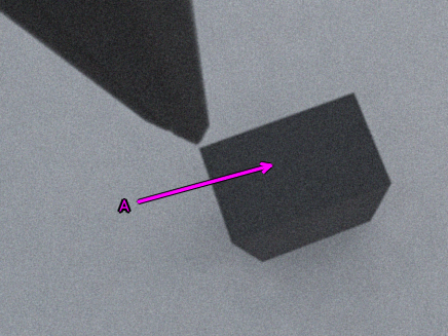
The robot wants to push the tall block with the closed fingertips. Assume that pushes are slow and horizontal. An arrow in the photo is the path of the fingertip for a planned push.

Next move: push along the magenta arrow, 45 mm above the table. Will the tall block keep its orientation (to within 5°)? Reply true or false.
false
